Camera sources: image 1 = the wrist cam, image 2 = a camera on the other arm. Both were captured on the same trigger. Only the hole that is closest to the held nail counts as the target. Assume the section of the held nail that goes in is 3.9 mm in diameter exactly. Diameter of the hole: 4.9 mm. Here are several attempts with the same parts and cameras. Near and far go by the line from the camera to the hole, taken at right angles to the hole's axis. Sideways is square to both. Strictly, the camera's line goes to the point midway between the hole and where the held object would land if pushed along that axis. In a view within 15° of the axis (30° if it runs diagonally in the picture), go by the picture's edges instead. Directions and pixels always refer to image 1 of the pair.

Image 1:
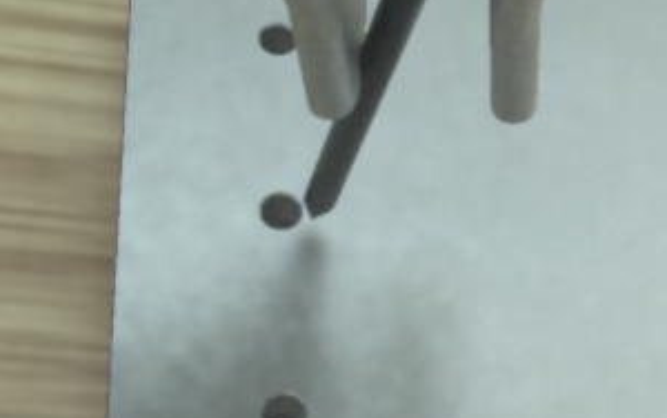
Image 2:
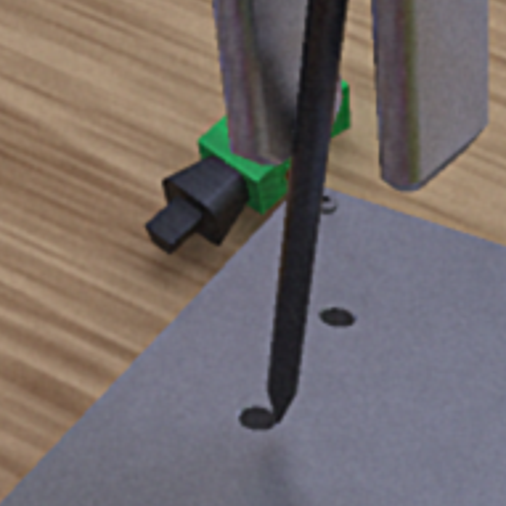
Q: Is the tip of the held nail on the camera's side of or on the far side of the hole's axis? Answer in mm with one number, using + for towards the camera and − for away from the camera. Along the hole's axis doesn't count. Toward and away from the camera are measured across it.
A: 1.4

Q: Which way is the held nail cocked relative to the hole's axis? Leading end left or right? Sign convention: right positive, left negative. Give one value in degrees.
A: -4

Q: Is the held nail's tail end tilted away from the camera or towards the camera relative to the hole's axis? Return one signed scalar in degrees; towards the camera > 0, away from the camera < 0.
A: 6

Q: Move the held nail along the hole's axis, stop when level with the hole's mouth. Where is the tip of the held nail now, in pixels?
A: (310, 225)

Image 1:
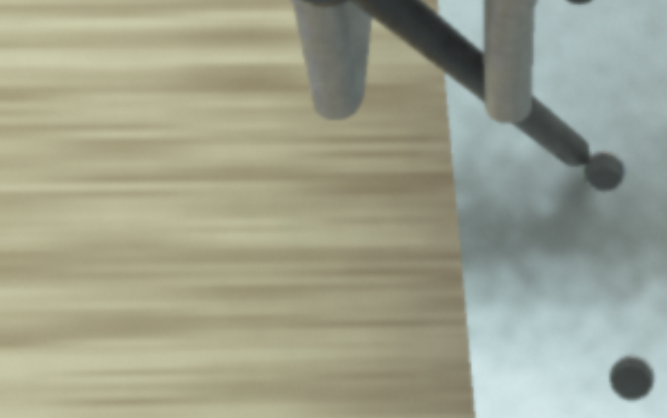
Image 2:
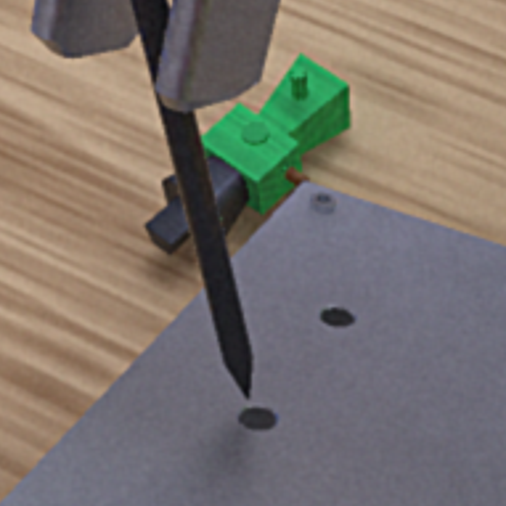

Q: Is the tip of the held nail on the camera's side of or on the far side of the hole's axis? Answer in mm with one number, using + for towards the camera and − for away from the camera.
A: -0.7

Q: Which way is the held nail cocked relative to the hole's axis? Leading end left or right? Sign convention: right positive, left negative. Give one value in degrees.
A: 16

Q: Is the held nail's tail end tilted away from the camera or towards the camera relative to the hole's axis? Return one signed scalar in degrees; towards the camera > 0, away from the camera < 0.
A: 5

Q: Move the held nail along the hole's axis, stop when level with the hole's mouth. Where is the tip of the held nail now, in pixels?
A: (587, 166)

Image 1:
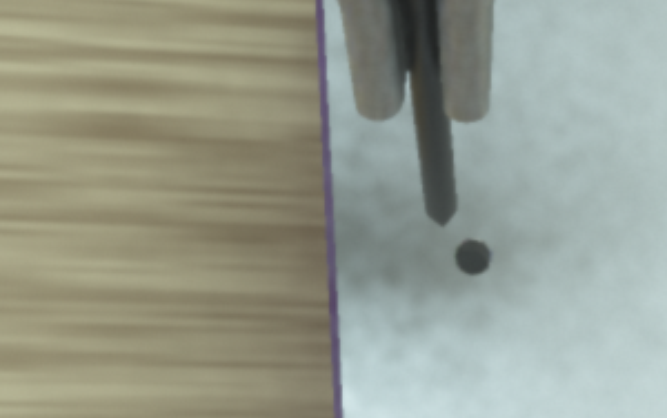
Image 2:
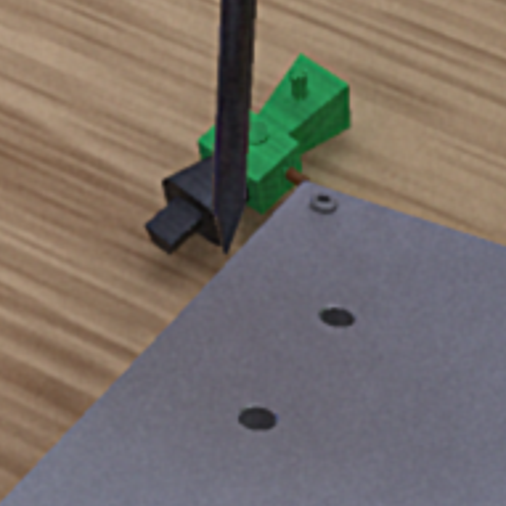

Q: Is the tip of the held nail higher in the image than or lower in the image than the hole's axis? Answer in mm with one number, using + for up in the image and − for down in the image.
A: -1.5

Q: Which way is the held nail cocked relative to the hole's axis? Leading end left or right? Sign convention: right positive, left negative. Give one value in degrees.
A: 6

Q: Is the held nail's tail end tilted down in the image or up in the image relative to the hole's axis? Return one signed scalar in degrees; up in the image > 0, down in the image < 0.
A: 8

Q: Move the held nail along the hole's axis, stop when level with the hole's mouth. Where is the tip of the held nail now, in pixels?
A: (433, 265)

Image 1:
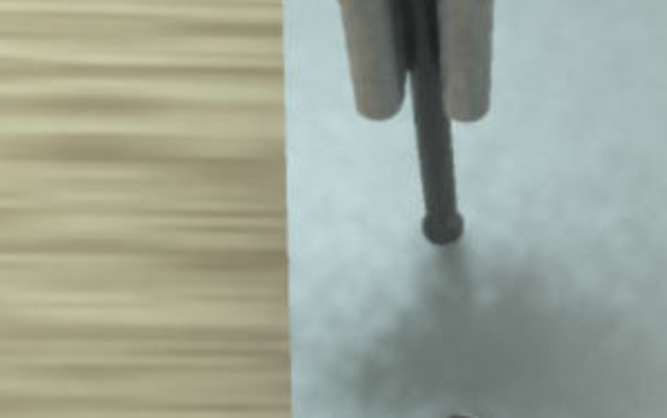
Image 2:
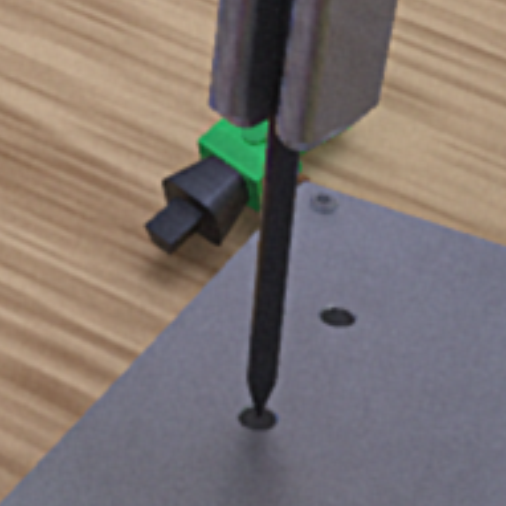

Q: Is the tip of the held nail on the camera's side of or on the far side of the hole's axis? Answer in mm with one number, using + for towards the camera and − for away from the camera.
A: 0.0

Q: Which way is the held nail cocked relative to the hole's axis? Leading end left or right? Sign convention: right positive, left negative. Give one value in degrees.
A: 0

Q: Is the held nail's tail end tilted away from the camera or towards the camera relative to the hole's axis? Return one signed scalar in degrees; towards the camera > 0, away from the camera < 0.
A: 0

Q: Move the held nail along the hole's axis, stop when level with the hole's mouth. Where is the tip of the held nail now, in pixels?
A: (443, 225)

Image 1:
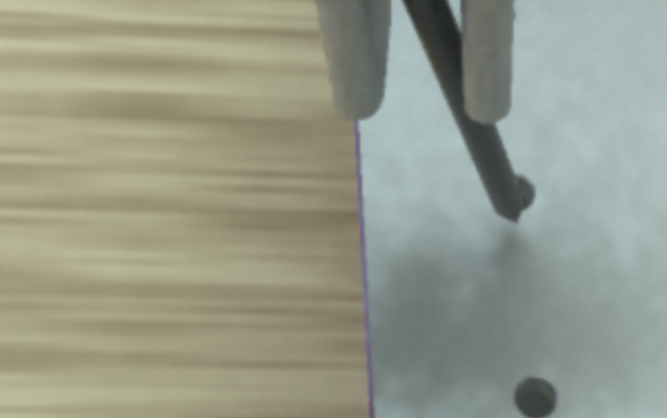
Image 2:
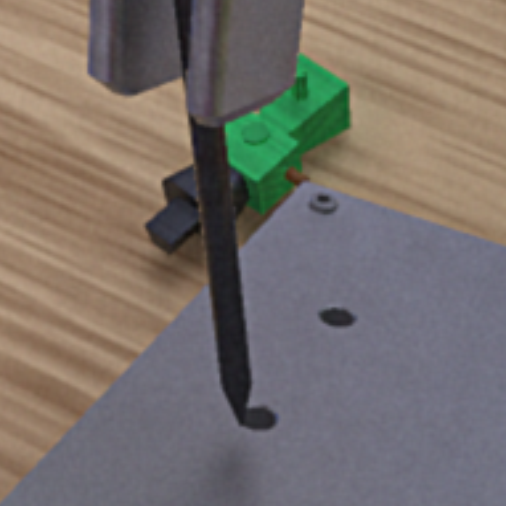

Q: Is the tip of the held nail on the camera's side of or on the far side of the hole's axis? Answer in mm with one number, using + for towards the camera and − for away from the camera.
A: 4.4

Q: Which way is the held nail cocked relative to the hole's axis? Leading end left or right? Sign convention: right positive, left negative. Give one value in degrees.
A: 12

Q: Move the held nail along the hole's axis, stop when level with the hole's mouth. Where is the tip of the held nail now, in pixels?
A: (515, 226)

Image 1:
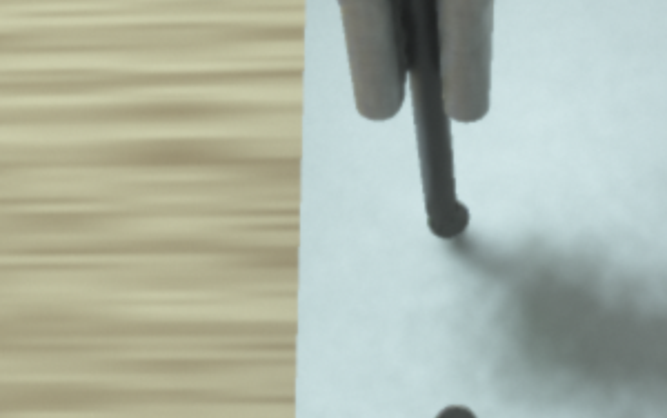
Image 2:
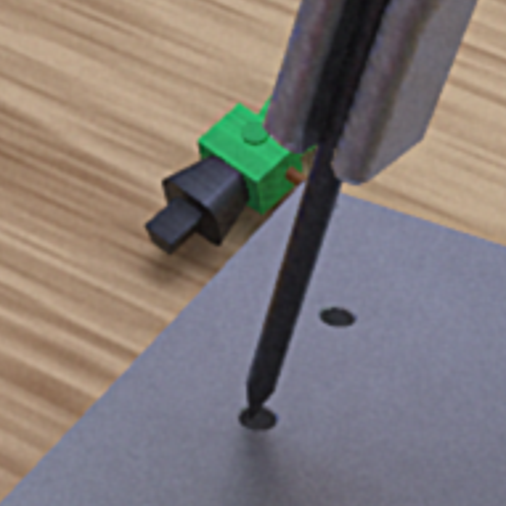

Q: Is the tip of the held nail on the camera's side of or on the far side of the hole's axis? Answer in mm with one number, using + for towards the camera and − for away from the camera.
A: 0.5

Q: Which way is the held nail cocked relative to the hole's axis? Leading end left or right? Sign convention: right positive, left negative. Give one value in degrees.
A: -9

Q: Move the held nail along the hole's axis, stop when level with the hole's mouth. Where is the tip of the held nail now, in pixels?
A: (443, 225)
